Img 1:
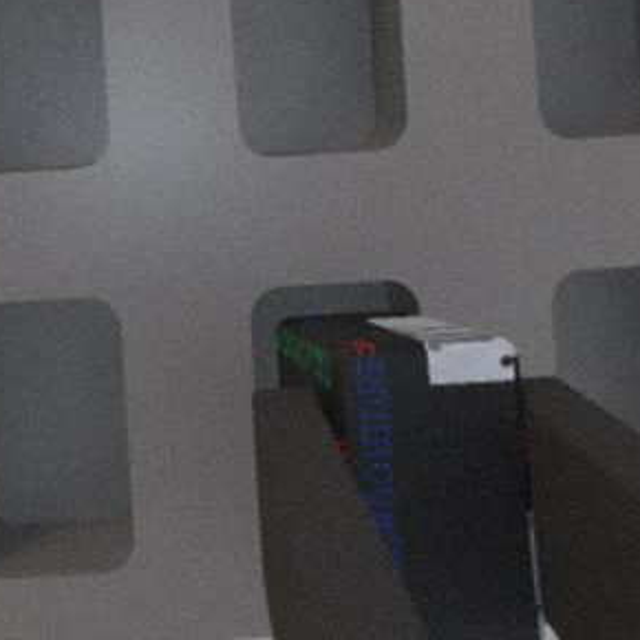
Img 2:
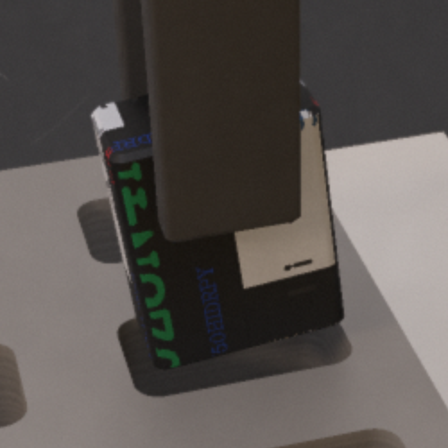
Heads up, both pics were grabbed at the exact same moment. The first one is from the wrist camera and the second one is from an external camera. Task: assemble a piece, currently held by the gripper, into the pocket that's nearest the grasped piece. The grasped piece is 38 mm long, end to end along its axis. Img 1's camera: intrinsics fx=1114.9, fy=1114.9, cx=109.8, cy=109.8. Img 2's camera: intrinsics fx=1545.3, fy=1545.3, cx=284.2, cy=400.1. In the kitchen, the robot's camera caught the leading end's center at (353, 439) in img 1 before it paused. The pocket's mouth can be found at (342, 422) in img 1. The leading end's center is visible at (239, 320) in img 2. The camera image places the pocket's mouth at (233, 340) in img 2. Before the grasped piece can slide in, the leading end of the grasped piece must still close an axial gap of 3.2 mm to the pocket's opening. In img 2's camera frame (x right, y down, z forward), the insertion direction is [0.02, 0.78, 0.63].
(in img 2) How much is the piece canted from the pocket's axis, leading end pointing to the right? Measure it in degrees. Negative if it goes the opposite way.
+6
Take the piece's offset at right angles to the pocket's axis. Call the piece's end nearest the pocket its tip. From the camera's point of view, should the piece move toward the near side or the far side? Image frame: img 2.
Toward the near side.
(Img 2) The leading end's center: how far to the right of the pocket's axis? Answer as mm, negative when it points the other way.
+1.1
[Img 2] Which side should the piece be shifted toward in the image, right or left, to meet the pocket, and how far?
Left, 1.1 mm
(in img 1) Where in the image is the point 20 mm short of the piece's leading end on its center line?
(392, 473)
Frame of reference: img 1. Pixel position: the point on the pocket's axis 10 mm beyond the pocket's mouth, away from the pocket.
(357, 444)
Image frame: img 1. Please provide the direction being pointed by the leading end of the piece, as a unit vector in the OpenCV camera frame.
[0.01, 0.11, 0.99]
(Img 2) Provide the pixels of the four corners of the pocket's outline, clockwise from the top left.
(112, 321), (319, 284), (359, 359), (138, 401)
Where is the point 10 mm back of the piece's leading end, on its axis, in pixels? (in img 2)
(230, 268)
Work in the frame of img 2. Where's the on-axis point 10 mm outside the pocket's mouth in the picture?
(230, 289)
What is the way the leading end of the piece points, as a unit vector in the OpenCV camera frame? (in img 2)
[0.12, 0.77, 0.62]
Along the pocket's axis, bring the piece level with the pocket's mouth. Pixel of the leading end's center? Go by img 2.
(240, 336)
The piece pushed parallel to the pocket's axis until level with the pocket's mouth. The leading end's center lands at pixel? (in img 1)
(348, 432)
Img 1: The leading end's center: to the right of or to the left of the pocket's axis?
Right
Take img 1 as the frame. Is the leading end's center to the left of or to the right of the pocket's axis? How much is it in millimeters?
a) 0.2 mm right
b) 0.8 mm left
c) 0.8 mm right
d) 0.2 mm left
c
